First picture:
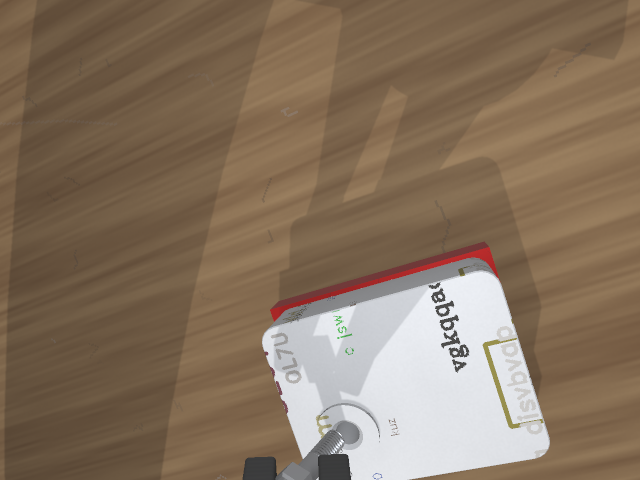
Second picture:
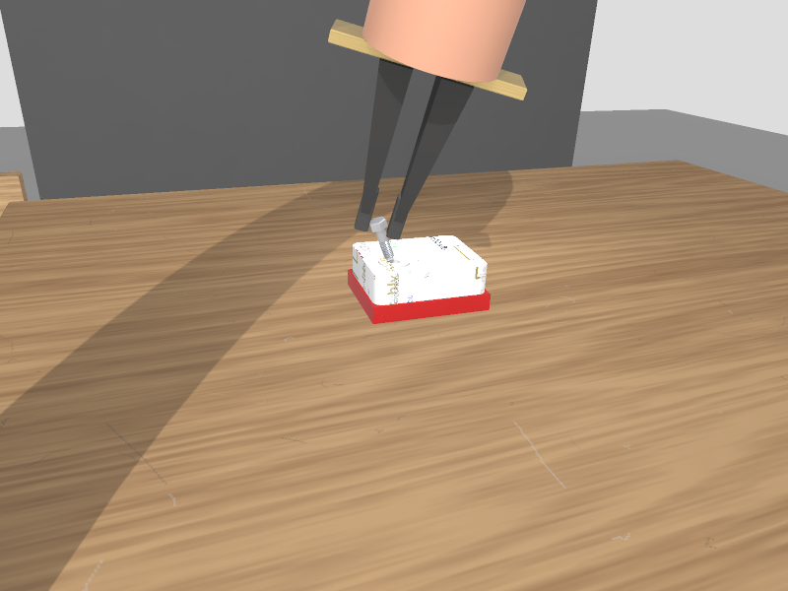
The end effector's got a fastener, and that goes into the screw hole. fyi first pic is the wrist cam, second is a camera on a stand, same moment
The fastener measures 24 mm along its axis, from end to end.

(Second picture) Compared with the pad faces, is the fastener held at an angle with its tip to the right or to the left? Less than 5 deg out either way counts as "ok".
right
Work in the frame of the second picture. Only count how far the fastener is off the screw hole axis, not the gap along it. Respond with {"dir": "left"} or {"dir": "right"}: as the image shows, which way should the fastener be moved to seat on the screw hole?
{"dir": "right"}
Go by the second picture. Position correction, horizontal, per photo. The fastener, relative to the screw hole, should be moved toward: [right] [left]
Right
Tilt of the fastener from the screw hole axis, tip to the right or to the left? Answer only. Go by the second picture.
right
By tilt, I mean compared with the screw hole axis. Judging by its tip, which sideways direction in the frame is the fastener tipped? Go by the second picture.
Right
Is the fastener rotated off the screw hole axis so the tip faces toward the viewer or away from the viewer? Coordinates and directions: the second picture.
away
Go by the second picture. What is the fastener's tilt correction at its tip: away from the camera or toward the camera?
The tip needs 4.7° toward the camera.
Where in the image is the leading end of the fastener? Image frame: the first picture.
(336, 438)
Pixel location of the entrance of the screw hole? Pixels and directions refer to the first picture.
(347, 435)
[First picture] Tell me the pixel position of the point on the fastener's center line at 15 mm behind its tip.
(307, 471)
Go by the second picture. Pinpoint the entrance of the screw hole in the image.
(394, 260)
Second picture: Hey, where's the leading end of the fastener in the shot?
(389, 256)
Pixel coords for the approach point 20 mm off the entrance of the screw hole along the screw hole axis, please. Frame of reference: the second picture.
(395, 227)
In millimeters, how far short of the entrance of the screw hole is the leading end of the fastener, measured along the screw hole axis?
2 mm
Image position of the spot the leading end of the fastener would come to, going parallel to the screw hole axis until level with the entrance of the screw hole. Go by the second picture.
(389, 260)
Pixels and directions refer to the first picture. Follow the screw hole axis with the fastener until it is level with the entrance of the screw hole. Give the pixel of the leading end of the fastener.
(337, 434)
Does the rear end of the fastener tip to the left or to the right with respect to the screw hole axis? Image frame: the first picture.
left
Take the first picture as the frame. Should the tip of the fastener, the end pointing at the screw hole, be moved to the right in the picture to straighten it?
No
